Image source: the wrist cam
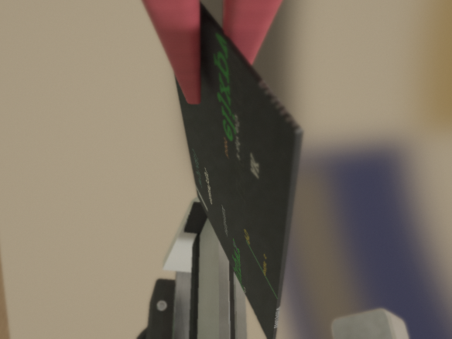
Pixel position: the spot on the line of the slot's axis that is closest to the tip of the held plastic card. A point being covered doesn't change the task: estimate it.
[235, 271]
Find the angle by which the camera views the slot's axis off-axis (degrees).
25°
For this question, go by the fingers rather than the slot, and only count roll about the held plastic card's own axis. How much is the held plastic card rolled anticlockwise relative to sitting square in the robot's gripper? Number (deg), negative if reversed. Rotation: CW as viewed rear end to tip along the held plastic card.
23
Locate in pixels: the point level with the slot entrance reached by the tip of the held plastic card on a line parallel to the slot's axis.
[227, 268]
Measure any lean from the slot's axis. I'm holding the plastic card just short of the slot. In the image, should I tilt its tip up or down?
Up
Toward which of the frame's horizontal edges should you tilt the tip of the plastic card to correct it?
Toward the top edge
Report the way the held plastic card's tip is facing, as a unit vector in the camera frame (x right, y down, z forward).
[0.09, 0.63, 0.77]
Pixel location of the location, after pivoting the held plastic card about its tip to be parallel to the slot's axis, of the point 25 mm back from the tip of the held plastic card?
[254, 225]
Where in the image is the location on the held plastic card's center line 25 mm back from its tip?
[226, 220]
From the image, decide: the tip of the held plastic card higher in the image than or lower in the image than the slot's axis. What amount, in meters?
Higher, 0.0027 m
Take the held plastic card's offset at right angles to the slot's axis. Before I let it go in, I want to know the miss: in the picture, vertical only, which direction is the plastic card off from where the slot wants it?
Up
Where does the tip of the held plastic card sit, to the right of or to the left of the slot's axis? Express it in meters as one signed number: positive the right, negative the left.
-0.0014
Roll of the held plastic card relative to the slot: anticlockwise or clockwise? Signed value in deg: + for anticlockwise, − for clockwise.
23
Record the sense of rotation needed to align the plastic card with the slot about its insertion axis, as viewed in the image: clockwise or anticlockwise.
clockwise
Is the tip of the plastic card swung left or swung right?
It's swung right.
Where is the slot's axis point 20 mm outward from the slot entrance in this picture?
[249, 251]
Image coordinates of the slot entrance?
[231, 276]
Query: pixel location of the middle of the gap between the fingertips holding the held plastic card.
[210, 94]
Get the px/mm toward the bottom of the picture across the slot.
3.1
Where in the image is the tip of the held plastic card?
[230, 262]
